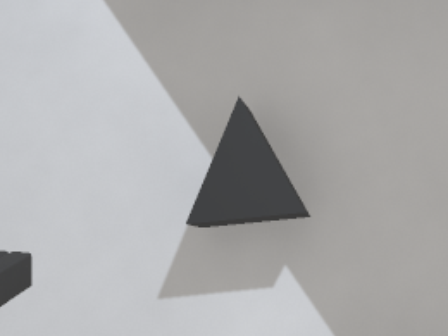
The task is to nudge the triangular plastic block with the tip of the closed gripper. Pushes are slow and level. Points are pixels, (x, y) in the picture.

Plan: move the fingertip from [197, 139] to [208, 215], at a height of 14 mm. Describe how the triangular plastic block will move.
It slides, and turns counterclockwise by about 25° (seen from above).
